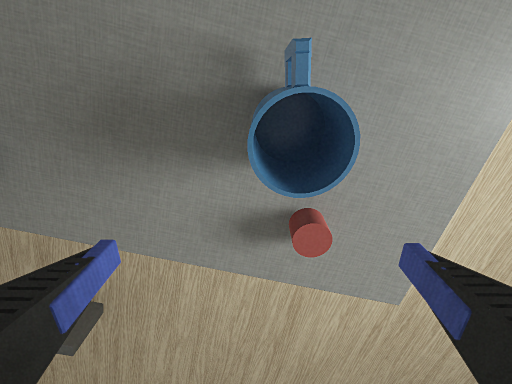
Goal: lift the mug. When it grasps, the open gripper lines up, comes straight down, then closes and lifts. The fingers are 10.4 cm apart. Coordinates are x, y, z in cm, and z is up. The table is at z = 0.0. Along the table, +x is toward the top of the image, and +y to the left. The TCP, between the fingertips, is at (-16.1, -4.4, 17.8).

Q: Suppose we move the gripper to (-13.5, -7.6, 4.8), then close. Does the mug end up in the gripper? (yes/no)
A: yes
